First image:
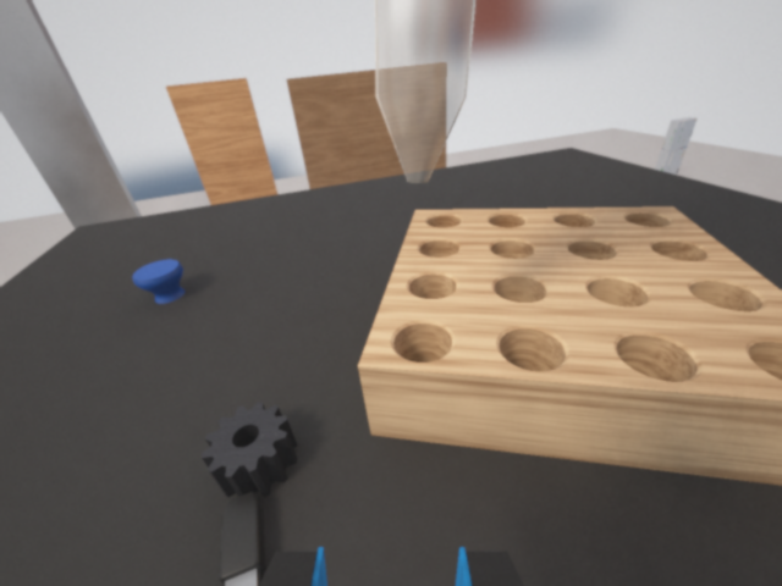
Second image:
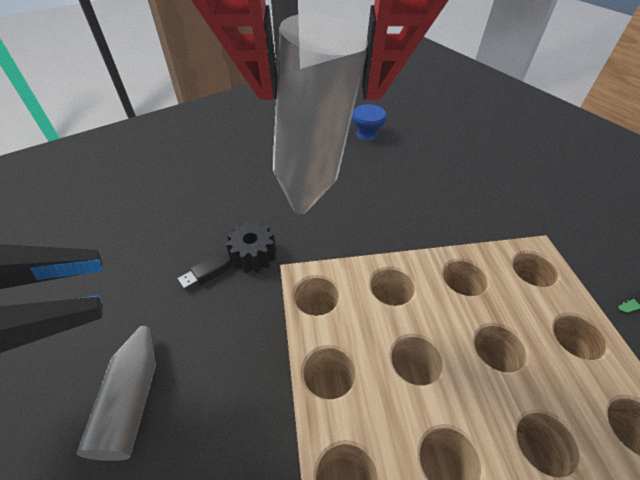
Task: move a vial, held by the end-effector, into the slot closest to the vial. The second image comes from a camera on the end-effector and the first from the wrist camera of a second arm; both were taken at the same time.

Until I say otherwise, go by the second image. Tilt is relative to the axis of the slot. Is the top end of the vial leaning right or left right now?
Right
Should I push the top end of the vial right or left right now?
Left
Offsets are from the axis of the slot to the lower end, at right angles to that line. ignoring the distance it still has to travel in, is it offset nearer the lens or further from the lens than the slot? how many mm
nearer the lens, 3.0 mm
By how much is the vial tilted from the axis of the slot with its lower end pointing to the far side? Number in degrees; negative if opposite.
3
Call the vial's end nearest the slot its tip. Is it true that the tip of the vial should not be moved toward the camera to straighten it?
No
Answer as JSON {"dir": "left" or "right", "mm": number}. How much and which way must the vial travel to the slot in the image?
{"dir": "right", "mm": 8.1}
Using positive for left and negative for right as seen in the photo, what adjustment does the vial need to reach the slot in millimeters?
-8.1 mm
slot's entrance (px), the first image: (422,339)
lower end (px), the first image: (417,181)
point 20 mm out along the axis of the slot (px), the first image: (421,306)
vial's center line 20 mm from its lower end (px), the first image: (420,116)
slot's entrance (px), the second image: (316,294)
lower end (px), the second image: (300,208)
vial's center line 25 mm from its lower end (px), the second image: (305,168)
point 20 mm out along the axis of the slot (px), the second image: (316,276)
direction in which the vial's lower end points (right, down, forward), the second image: [-0.14, 0.62, 0.77]
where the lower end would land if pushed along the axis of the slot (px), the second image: (303,299)
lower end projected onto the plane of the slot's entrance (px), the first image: (424,351)
